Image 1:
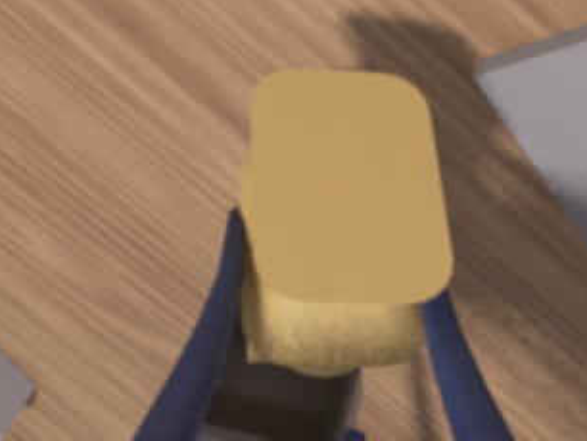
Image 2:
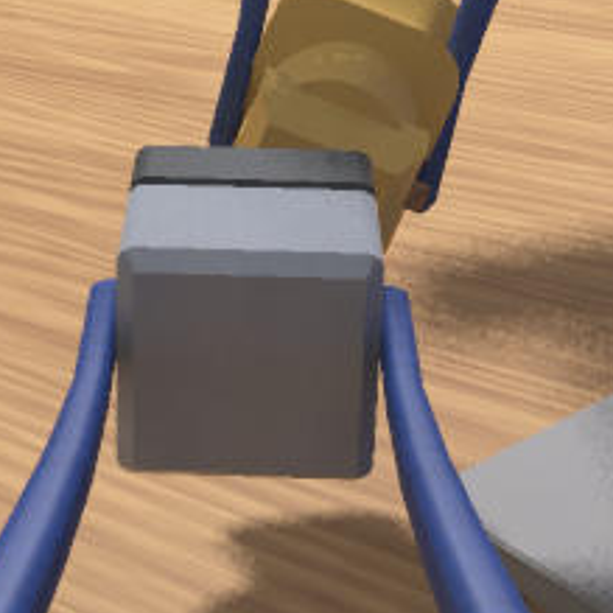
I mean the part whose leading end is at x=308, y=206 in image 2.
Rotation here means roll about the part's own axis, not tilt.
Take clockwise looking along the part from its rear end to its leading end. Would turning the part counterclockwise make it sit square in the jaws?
No

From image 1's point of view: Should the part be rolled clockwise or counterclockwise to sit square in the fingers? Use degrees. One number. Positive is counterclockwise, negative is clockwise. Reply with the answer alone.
-5

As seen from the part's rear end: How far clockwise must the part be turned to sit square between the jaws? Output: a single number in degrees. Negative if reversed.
5

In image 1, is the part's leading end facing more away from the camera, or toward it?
Away

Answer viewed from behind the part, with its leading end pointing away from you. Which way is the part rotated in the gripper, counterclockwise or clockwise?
Counterclockwise
